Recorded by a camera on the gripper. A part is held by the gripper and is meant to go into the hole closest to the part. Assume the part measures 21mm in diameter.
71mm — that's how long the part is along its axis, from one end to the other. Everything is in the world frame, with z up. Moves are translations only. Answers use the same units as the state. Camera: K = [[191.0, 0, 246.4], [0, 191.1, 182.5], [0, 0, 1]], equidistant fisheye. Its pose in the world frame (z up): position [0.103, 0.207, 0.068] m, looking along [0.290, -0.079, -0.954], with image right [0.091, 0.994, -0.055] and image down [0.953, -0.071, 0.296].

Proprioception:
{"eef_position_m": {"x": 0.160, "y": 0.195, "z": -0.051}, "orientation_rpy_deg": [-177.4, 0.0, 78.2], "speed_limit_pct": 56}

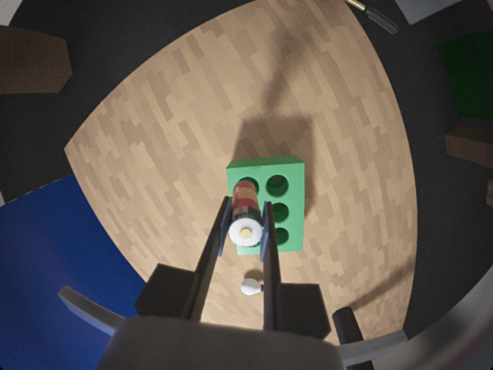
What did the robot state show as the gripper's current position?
{"x": 0.160, "y": 0.195, "z": -0.051}

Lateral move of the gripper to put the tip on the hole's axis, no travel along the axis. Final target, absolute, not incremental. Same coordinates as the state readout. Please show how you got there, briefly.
Now at {"x": 0.160, "y": 0.195, "z": -0.051}
Move by {"x": 0.005, "y": 0.001, "z": 0.000}
x: 0.160 + 0.005 = 0.165
y: 0.195 + 0.001 = 0.196
z: -0.051 + 0.000 = -0.051
So: {"x": 0.165, "y": 0.196, "z": -0.051}

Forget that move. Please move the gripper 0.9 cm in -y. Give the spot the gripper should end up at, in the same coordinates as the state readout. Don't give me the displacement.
{"x": 0.160, "y": 0.186, "z": -0.051}
